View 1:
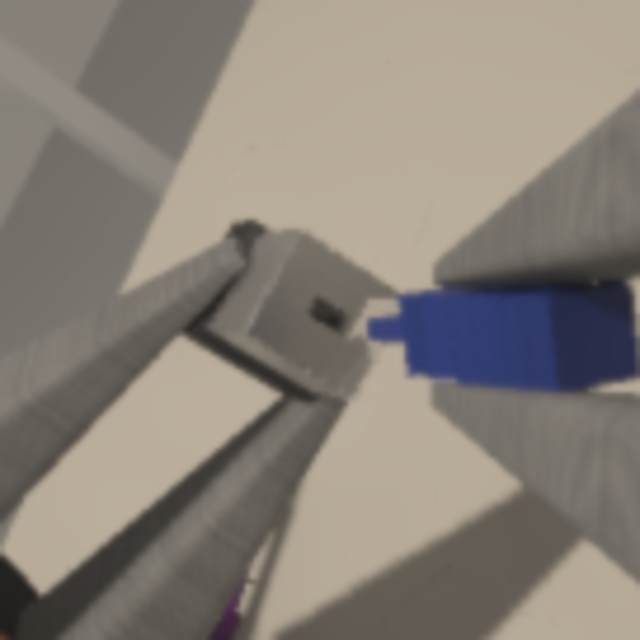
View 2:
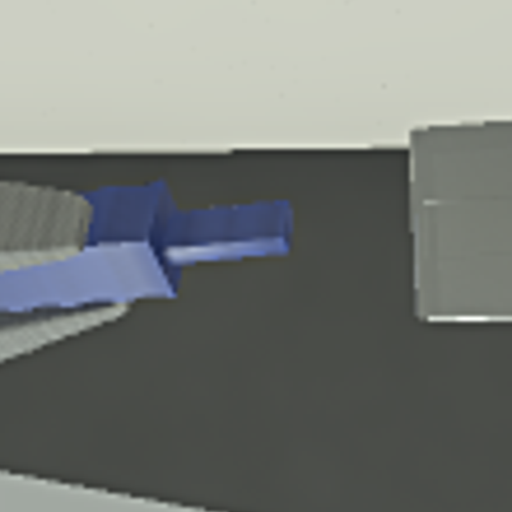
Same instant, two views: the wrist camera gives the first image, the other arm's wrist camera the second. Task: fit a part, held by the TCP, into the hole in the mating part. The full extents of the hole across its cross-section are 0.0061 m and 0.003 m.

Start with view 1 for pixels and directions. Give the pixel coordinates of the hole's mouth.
x=329, y=315

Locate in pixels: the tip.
x=387, y=326

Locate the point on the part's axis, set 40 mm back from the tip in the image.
x=572, y=336

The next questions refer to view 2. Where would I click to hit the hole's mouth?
x=425, y=230

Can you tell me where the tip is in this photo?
x=288, y=226

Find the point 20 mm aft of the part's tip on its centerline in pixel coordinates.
x=122, y=243

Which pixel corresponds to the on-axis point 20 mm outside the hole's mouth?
x=250, y=241

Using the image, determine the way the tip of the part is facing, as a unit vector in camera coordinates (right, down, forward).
[0.97, -0.10, -0.23]

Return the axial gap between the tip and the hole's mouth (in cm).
1.5 cm

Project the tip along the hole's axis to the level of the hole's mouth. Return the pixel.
x=424, y=217

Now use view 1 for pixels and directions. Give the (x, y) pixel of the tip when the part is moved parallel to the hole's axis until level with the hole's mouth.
x=336, y=323

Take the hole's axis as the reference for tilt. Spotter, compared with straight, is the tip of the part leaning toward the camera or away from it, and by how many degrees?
Away from the camera, 2°

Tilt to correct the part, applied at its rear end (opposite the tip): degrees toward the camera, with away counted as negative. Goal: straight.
-2°

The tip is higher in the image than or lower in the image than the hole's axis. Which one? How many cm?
lower, 0.1 cm

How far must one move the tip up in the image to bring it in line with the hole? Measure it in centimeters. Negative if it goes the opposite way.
0.1

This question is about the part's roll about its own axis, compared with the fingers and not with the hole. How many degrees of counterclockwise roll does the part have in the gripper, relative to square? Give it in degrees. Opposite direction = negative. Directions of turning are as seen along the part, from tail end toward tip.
10

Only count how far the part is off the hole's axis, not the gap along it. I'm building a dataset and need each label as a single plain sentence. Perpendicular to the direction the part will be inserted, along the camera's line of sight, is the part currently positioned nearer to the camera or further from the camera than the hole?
It is positioned further from the camera.

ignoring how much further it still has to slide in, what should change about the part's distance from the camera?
make it closer

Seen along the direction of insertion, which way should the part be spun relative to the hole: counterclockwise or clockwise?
It should be spun clockwise.

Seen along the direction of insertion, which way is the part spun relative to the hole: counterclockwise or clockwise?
It's spun counterclockwise.
